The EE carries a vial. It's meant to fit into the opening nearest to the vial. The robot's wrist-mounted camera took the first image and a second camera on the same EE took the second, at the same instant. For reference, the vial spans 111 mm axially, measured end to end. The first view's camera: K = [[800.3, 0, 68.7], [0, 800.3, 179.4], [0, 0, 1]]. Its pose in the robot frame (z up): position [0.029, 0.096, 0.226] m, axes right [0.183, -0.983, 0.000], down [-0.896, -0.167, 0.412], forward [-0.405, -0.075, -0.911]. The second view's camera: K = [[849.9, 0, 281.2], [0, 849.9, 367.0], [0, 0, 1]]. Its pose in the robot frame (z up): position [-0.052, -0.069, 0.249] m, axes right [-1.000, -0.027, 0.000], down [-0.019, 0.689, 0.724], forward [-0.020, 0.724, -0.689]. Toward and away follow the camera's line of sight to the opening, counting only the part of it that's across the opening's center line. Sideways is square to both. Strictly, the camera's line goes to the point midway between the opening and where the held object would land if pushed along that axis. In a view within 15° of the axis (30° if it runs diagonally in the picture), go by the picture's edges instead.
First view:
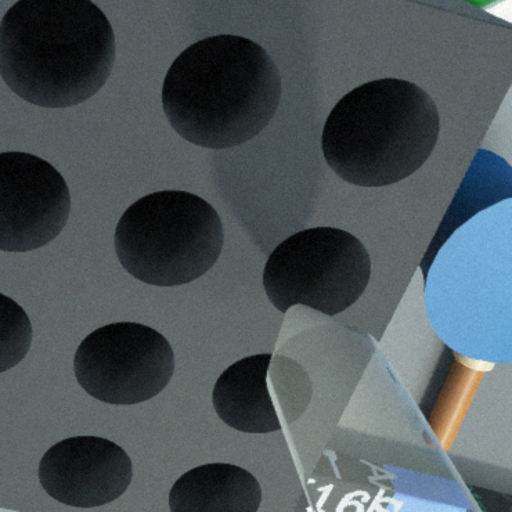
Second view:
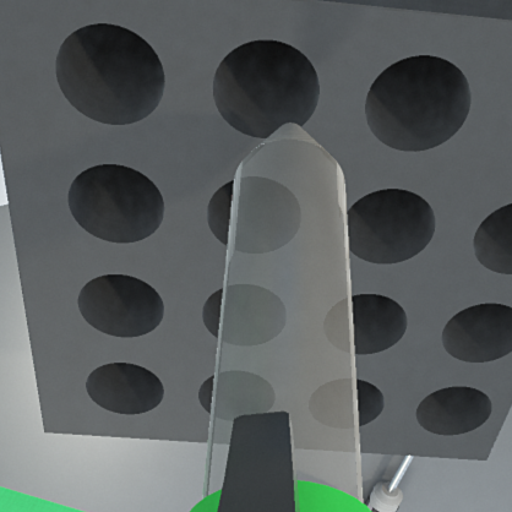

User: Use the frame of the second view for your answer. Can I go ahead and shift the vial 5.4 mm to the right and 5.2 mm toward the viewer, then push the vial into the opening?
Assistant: No. That move goes the wrong way. Shift the vial 5.4 mm to the left and 5.2 mm toward the viewer. Then push it straight in.
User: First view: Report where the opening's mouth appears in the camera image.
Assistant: x=316, y=274
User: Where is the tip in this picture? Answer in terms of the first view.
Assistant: x=298, y=315
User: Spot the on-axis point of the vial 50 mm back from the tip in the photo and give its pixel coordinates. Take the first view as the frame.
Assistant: x=382, y=491
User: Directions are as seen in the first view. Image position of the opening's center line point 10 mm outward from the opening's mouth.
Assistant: x=330, y=299
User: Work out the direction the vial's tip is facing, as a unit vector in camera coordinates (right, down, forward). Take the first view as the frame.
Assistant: [0.00, -0.39, 0.92]
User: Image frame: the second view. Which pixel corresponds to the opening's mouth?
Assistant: x=266, y=91
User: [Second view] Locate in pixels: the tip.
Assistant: x=290, y=134
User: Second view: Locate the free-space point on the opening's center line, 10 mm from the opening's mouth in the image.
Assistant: x=265, y=114
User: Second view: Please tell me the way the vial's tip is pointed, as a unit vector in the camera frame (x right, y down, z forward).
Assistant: [0.02, -0.73, 0.69]
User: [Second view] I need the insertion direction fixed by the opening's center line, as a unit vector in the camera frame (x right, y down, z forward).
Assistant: [0.00, -0.72, 0.69]
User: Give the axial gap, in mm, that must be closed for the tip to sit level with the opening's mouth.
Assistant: 9.3 mm
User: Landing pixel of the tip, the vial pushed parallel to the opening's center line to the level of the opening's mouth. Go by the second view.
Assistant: x=290, y=112
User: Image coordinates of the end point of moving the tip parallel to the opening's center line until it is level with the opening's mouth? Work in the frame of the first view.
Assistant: x=287, y=291
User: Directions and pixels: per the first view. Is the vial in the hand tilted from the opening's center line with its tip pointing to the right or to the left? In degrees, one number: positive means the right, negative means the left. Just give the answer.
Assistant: 0
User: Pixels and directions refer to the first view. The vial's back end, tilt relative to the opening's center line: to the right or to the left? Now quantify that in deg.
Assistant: 0 degrees
